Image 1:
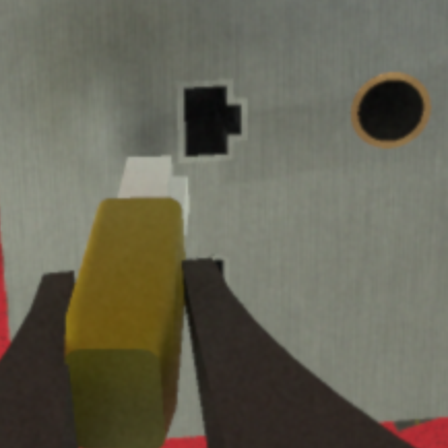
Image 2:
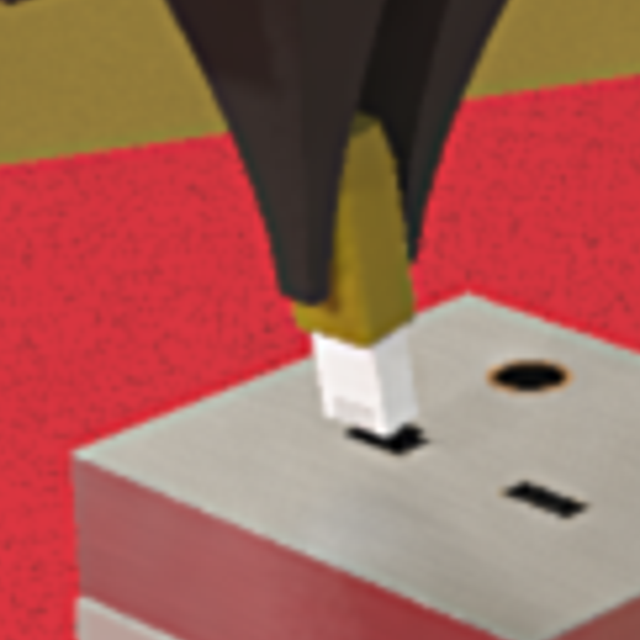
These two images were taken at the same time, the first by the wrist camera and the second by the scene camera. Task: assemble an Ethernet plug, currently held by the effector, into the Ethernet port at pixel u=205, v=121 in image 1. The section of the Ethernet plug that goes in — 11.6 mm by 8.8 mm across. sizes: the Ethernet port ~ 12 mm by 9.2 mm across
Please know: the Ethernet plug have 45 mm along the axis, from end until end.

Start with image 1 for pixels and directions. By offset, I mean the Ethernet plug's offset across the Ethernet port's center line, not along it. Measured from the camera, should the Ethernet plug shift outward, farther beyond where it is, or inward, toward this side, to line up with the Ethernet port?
Inward
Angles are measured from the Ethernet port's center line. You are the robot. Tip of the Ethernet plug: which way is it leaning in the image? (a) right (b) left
a
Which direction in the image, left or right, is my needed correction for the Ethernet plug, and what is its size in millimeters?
Right, 11 mm
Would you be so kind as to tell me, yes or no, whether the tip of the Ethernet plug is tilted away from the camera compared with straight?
Yes
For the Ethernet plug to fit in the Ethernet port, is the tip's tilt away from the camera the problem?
Yes
